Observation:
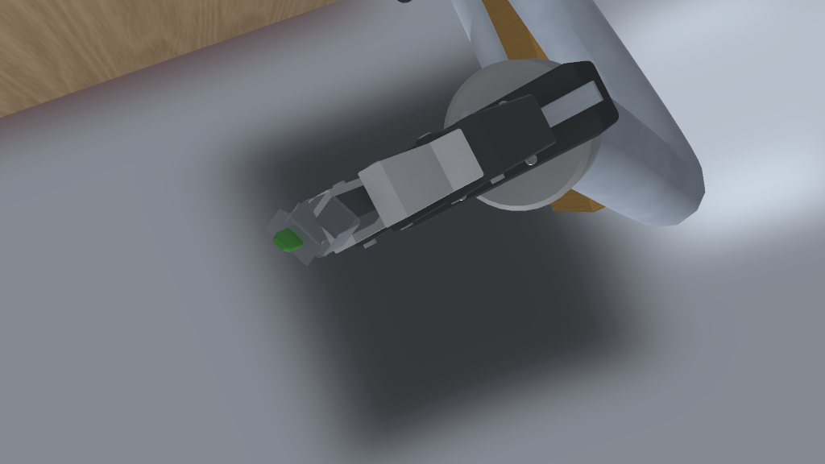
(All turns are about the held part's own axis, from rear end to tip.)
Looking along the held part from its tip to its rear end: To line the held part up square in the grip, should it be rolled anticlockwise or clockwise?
Clockwise
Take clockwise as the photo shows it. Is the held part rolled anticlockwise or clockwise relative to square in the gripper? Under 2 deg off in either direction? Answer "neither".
Anticlockwise
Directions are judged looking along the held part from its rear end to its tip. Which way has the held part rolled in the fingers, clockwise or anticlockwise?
Clockwise
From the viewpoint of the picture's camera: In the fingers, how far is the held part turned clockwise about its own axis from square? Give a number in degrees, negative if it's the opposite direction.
-23
